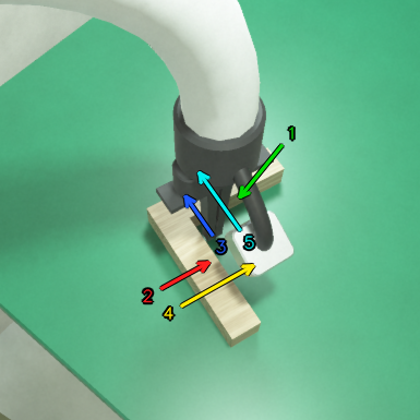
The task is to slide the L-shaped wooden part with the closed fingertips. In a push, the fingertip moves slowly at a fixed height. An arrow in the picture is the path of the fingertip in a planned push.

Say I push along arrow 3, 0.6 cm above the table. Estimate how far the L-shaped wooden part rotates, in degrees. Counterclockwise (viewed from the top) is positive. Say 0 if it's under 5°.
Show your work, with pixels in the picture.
The push goes from (212, 234) to (185, 196).
In the picture, it goes mostly up.
The center of mass is at (213, 233).
The push's line passes through the center of mass.
Pushing up, through the center of mass, slides it with almost no turn.
Answer: 0
